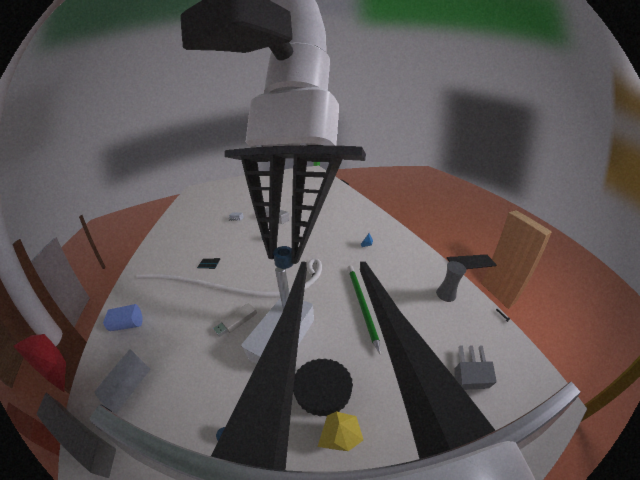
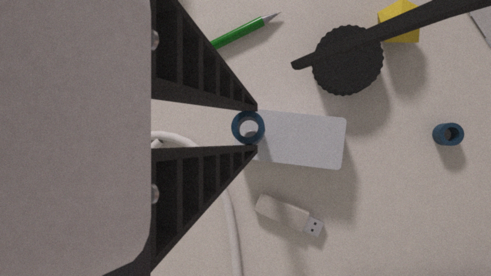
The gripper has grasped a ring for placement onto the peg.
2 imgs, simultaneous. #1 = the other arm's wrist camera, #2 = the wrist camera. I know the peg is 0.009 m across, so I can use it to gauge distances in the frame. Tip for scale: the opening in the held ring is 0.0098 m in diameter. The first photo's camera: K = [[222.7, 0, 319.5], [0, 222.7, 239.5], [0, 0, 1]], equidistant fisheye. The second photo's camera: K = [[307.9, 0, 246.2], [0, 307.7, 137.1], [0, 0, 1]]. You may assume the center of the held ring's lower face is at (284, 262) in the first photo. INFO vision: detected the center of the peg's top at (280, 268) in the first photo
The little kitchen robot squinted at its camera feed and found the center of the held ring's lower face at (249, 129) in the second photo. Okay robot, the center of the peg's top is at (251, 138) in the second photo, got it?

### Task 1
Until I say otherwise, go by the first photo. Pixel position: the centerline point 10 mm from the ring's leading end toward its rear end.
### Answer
(283, 252)

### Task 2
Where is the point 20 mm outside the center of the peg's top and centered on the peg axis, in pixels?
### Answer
(276, 248)

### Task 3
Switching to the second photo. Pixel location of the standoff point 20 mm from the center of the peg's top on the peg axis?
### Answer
(247, 138)

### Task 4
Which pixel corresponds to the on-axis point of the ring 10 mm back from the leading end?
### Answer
(247, 127)

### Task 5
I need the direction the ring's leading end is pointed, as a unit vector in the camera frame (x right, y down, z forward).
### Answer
[0.08, 0.11, 0.99]

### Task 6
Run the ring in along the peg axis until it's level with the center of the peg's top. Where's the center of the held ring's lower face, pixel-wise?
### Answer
(250, 130)

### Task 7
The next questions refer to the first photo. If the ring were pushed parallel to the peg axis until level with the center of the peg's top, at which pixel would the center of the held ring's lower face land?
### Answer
(285, 269)

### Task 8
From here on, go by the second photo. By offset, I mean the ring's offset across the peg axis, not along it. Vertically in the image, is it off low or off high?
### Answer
High

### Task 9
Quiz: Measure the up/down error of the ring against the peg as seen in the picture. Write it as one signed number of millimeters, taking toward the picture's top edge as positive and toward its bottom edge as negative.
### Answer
+4.4 mm

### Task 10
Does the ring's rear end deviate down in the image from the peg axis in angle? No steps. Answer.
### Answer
no

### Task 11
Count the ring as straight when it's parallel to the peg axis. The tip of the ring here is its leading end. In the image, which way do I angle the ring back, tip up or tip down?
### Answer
Tip up

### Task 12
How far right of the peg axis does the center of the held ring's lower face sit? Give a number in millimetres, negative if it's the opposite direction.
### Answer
-0.5

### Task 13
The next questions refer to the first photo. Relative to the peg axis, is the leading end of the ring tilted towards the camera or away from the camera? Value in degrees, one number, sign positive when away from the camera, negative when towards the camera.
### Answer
5.1

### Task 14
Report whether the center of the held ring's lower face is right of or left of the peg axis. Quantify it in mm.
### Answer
right, 4.0 mm

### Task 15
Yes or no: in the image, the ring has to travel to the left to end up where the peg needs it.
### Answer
Yes
